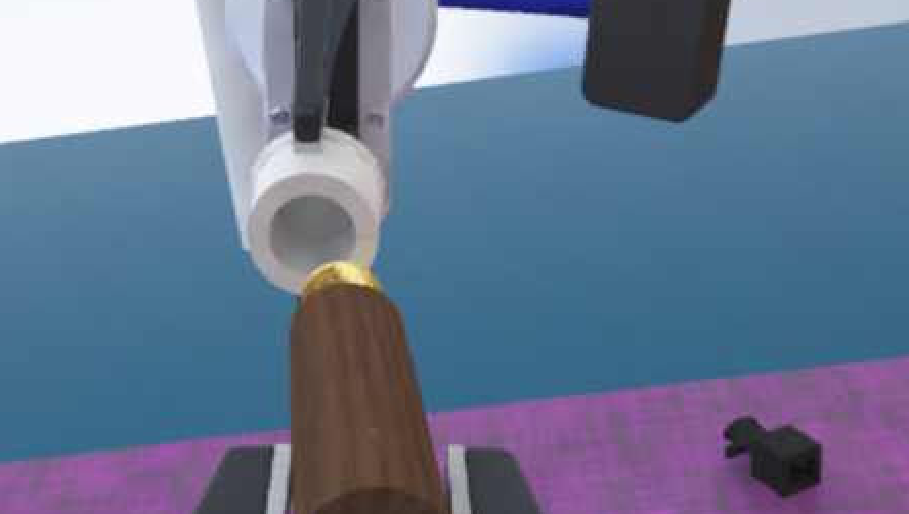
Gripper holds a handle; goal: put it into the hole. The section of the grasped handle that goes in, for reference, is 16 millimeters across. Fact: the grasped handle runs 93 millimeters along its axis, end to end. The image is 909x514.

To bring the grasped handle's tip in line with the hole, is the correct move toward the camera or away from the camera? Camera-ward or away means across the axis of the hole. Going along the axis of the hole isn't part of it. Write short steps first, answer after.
Tip at [342, 299], hole at [312, 236]
Gap along the axis ≈ 8.2 mm
Pushed straight in, it lands at [342, 281]
Its miss has a component of 41.9 px away from the camera
Scale that way ≈ 4.76 px/mm
Offset = 41.9 / 4.76 = 8.8 mm
=> Toward
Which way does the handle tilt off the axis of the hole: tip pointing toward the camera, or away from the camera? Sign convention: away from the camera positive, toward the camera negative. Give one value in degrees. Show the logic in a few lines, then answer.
If it were straight, the handle would be seen about 25° from end-on
It's seen about 20° from end-on
Its back end leans 25 - 20 = 5° toward the camera, so its tip points away from the camera
=> +5
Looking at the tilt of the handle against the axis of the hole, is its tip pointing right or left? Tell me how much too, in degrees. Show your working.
Tip at [342, 299]
50 mm back along its center line: [356, 411]
If it were straight, that would be at [334, 436]
The difference has a component of 19.8 px right
At about 6.44 px/mm, that's 19.8 / 6.44 = 3.1 mm
Its back end leans asin(3.1 / 50) = 4° that way, so its tip points left
=> Left, 4°
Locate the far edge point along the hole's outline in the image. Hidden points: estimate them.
[309, 276]
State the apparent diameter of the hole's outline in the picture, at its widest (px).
88 px
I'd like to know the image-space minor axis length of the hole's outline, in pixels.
82 px
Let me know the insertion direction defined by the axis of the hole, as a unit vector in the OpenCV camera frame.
[-0.02, -0.53, 0.85]
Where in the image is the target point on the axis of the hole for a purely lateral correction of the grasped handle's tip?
[310, 253]
